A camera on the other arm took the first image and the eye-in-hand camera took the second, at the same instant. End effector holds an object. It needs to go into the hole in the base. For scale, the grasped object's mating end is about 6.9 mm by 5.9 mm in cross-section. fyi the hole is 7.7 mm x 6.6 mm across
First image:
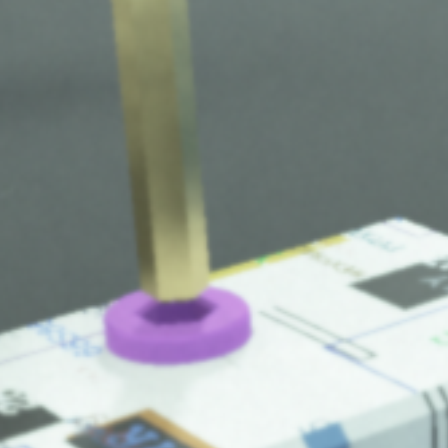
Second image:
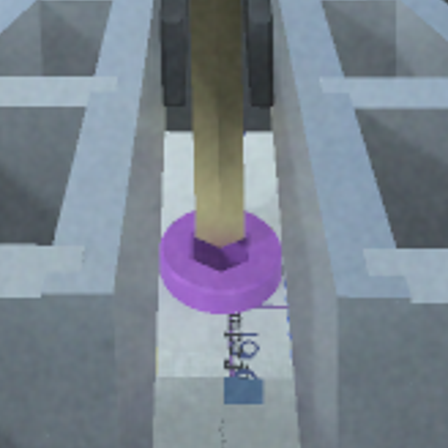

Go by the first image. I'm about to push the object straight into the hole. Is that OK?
Yes. It's lined up and straight, so guide it straight in.
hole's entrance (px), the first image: (176, 309)
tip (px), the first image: (176, 292)
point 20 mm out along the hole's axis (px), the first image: (158, 111)
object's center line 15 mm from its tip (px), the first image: (162, 144)
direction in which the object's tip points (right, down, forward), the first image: [0.04, 0.87, 0.49]
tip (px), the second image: (220, 230)
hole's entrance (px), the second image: (220, 245)
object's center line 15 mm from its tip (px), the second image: (217, 117)
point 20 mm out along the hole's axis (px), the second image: (217, 95)
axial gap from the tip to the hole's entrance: 1.9 mm
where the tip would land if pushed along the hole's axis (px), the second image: (220, 244)
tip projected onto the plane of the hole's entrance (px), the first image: (177, 310)
